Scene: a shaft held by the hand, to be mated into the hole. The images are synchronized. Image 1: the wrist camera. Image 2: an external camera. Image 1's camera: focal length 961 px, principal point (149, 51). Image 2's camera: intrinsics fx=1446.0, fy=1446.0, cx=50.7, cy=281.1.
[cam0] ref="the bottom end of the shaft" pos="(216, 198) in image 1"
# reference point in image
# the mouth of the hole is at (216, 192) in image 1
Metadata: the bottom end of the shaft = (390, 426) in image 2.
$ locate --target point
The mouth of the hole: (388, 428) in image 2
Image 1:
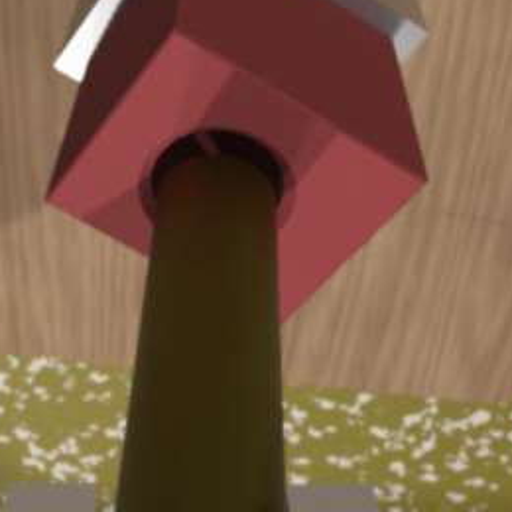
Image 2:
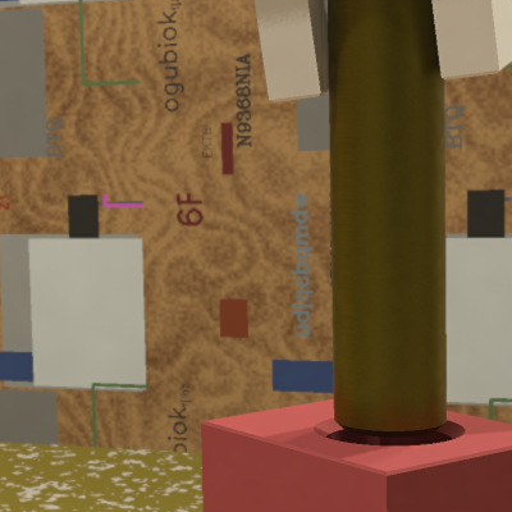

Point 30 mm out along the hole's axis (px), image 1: (209, 320)
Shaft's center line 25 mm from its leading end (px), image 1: (211, 302)
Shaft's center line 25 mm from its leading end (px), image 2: (388, 292)
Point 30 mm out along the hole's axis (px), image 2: (387, 267)
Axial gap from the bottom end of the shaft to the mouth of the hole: 0.2 mm
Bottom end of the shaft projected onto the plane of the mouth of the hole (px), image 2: (390, 427)
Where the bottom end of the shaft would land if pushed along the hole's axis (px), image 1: (216, 197)

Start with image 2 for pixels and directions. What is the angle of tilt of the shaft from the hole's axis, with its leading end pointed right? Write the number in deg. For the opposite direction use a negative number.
0

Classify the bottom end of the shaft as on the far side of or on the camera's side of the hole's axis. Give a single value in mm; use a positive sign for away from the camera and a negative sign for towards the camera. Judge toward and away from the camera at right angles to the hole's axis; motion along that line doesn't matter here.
1.1

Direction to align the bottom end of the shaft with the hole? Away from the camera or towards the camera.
Towards
